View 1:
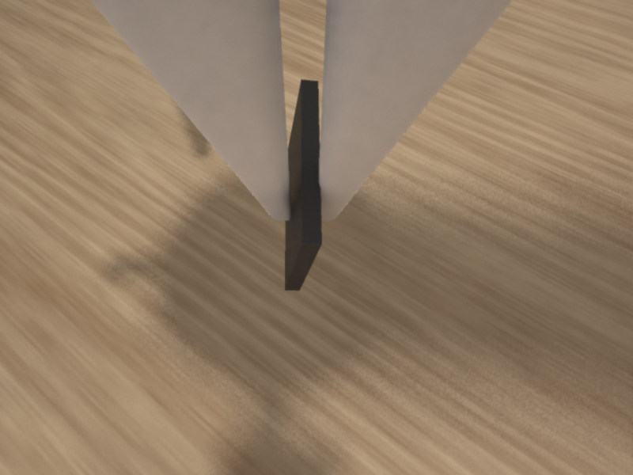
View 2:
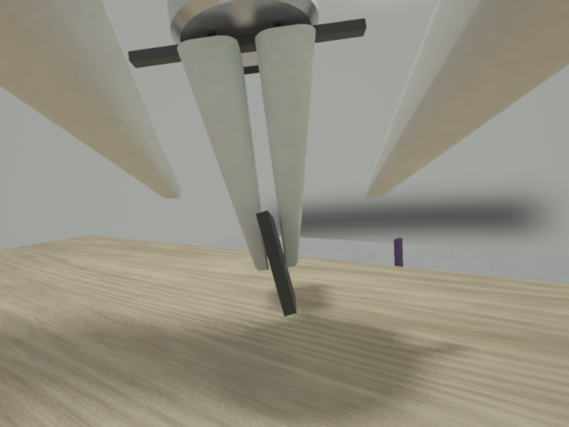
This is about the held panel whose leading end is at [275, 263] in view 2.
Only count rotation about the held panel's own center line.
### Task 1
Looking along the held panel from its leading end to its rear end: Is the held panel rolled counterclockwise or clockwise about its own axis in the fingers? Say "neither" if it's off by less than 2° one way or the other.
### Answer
counterclockwise
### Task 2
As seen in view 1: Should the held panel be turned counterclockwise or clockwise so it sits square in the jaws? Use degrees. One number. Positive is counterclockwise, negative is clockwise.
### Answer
8
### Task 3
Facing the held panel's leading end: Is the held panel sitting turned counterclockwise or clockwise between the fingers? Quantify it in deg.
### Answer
8° counterclockwise
